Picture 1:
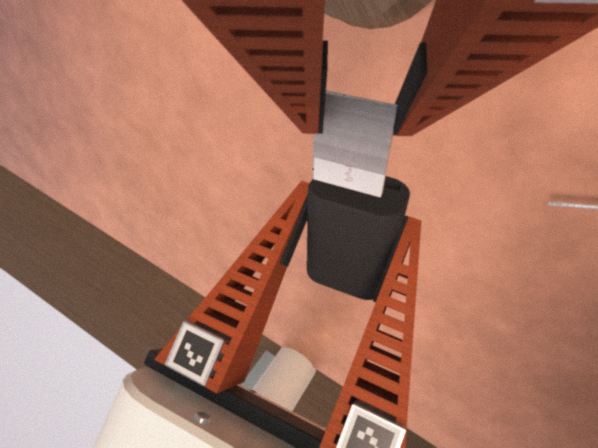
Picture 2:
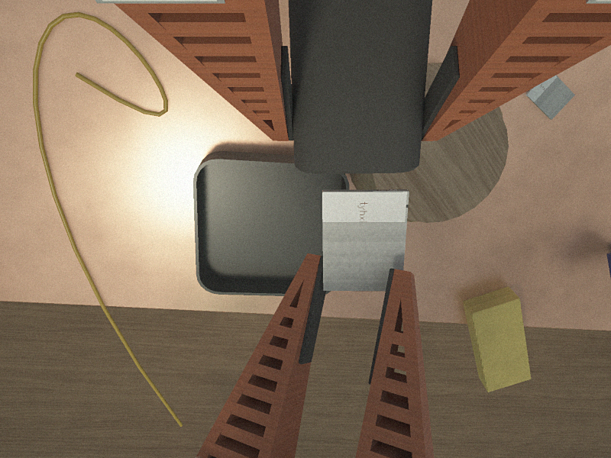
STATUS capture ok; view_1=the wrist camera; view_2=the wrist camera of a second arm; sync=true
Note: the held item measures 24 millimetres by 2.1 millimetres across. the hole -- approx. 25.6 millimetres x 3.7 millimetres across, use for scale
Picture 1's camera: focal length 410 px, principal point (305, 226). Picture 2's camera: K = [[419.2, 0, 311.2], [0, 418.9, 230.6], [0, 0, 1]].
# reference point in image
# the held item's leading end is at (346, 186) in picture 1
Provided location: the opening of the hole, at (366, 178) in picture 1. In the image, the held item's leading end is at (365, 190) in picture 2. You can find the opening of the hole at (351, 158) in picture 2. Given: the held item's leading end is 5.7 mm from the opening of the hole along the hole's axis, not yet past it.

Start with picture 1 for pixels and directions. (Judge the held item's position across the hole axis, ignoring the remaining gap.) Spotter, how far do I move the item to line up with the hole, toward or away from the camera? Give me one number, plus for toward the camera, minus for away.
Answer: -12.8 mm

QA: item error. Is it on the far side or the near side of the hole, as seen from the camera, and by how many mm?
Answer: Near side, 12.8 mm

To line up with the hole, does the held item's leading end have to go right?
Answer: Yes

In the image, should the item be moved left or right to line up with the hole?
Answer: Right

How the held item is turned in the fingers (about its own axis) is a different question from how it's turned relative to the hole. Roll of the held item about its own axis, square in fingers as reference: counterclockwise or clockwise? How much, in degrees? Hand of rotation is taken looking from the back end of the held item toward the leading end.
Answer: Clockwise, 21.4 degrees
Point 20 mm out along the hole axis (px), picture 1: (373, 130)
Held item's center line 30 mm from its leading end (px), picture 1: (354, 104)
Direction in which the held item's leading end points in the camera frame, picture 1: [-0.01, 0.71, 0.71]
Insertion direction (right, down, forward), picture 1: [-0.01, 0.71, 0.71]
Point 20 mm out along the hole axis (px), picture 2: (350, 219)
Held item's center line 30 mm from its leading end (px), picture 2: (362, 284)
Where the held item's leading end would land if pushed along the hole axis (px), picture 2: (365, 170)
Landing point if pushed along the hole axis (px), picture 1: (345, 199)
